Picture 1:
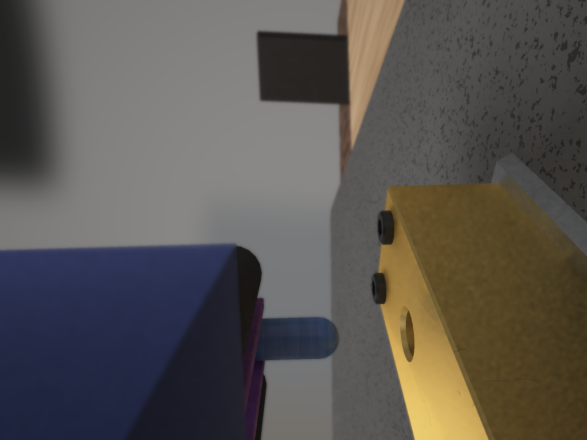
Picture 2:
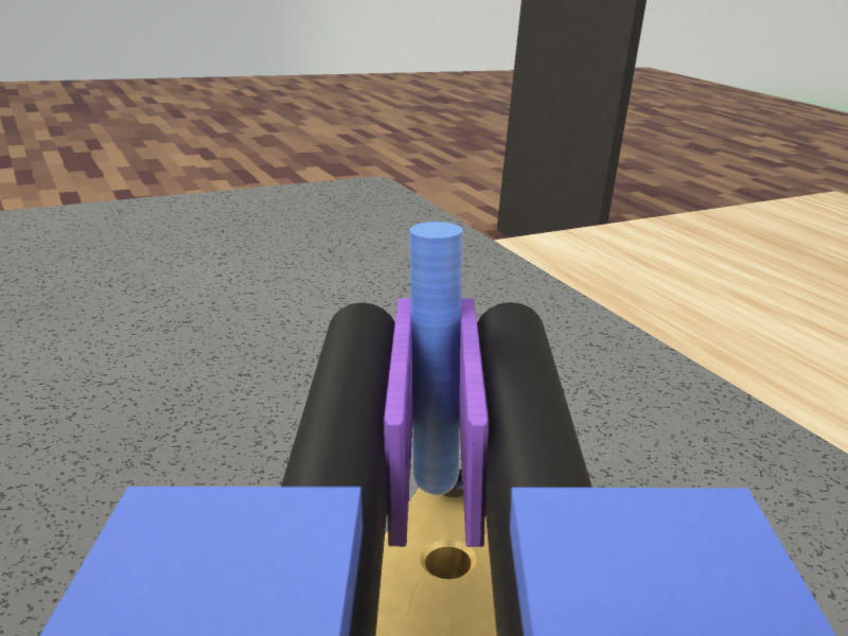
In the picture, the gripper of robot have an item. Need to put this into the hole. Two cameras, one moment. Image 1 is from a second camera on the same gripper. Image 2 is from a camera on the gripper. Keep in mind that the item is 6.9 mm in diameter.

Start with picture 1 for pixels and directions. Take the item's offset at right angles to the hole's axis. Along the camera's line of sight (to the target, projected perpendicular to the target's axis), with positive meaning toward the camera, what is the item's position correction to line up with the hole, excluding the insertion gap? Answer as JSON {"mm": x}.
{"mm": 4}
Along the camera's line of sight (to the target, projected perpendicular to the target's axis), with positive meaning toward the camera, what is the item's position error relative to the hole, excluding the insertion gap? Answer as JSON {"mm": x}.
{"mm": -4}
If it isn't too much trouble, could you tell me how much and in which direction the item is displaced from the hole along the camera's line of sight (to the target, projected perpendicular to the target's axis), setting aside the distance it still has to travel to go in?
4 mm away from the camera
